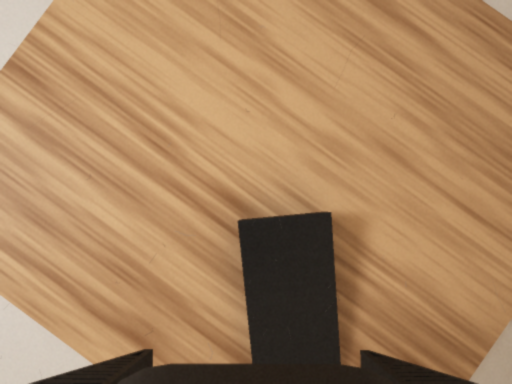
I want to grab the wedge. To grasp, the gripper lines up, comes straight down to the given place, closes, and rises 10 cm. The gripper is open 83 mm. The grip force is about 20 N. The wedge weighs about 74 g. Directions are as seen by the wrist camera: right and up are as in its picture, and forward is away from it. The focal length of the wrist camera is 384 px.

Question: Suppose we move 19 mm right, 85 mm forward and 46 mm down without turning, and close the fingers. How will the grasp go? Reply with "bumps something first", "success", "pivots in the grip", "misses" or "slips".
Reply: misses
